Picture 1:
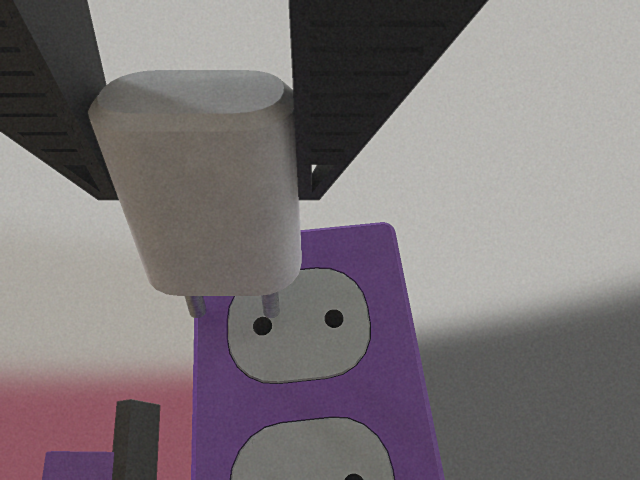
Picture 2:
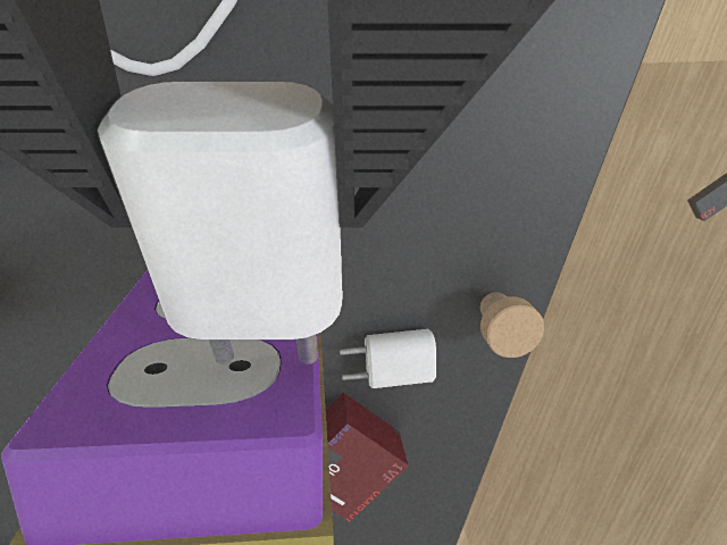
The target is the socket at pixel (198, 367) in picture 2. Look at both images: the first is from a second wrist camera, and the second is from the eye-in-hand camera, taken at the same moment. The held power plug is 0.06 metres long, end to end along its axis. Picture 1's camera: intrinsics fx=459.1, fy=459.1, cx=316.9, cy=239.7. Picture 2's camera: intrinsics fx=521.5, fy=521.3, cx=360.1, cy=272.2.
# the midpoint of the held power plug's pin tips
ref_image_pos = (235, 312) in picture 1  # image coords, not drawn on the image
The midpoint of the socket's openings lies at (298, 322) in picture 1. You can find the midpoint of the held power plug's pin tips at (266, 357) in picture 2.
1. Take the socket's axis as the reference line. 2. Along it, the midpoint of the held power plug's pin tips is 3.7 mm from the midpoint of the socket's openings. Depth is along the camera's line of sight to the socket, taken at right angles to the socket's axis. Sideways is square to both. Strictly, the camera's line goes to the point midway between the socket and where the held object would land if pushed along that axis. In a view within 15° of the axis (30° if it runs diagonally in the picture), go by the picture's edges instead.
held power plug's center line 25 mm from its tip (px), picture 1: (221, 241)
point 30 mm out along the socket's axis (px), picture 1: (289, 280)
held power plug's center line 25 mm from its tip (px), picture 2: (251, 277)
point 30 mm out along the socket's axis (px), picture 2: (185, 244)
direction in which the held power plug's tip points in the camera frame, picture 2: [0.00, 0.74, 0.67]
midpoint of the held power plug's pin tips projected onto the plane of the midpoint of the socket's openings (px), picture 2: (267, 372)
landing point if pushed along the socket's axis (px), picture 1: (237, 316)

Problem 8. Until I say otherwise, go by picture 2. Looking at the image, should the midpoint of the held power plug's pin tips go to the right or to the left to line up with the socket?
left

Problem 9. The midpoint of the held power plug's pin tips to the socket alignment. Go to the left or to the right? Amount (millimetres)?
left, 15.3 mm

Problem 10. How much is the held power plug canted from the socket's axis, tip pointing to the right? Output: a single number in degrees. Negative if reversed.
7

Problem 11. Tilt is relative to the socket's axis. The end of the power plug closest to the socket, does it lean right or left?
It leans right.

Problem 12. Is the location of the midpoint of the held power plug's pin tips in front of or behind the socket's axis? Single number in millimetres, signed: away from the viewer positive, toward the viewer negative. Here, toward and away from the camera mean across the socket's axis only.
-5.8

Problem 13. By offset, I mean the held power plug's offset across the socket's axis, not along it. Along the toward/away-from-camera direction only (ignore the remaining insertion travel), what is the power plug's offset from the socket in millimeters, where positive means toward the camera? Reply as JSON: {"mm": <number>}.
{"mm": 5.8}

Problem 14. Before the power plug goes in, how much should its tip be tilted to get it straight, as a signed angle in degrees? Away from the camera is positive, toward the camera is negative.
-20°

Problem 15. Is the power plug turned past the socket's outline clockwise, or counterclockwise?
clockwise

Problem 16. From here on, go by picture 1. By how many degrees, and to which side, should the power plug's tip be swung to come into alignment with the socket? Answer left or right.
10 degrees, right

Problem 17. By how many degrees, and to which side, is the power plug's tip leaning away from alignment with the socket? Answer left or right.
10 degrees, left
